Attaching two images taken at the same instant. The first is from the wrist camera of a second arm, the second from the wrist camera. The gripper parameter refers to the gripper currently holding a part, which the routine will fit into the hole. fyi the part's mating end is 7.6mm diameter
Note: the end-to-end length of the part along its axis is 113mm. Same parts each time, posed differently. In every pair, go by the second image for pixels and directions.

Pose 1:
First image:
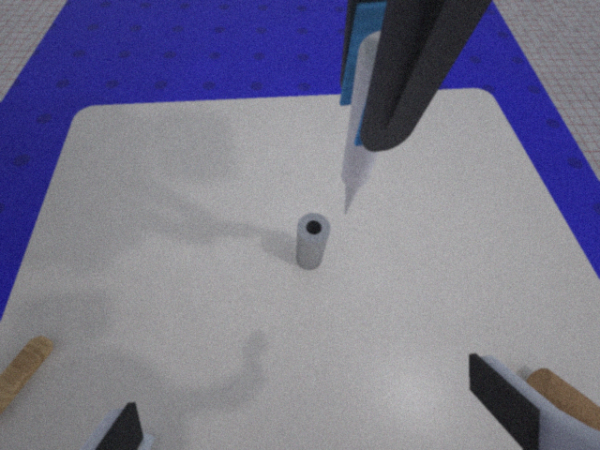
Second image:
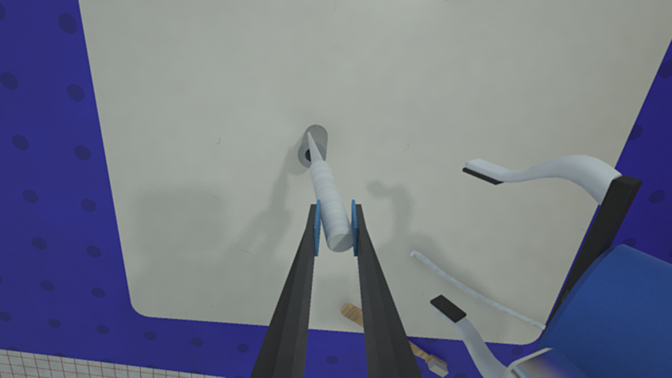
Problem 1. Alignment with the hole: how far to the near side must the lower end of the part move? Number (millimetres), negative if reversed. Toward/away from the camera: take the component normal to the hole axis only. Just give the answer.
-18
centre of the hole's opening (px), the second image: (311, 155)
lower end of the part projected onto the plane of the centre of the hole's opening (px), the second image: (309, 129)

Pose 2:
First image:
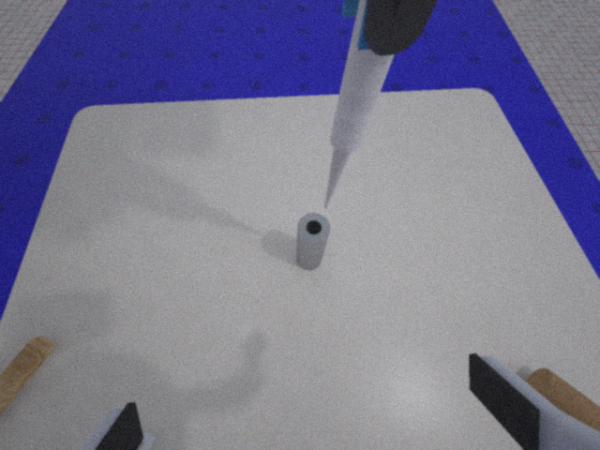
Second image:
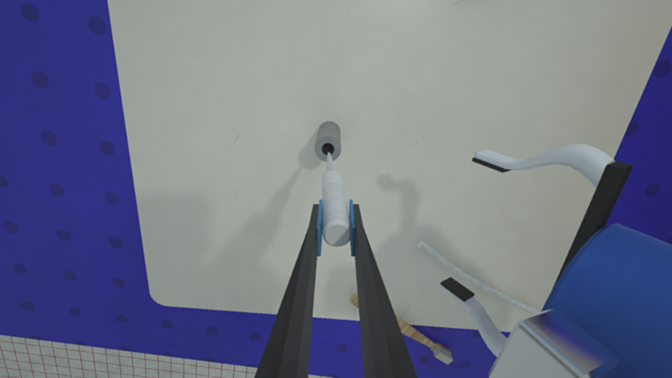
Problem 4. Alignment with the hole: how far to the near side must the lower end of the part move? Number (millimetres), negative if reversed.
-4
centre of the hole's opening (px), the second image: (327, 149)
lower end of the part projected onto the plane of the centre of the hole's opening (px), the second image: (329, 143)
